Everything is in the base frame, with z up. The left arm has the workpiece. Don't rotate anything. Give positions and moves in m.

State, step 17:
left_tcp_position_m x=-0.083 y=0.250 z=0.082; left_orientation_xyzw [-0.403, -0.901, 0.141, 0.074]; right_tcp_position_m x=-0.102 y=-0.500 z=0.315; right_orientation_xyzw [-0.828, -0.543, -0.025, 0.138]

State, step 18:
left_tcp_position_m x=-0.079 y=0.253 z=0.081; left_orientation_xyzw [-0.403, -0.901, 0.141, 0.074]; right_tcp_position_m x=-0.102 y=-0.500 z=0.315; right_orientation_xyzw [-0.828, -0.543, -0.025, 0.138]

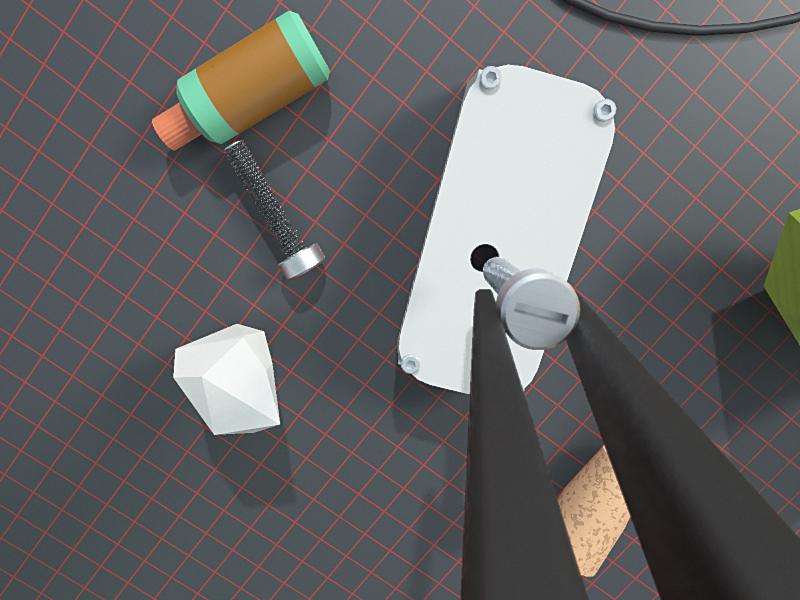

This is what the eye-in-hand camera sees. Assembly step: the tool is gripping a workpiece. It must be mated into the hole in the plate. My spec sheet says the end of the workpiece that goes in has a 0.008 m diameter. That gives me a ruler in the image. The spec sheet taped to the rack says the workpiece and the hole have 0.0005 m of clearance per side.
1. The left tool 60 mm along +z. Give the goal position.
x=-0.079 y=0.253 z=0.141
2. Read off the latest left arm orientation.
[-0.403, -0.901, 0.141, 0.074]
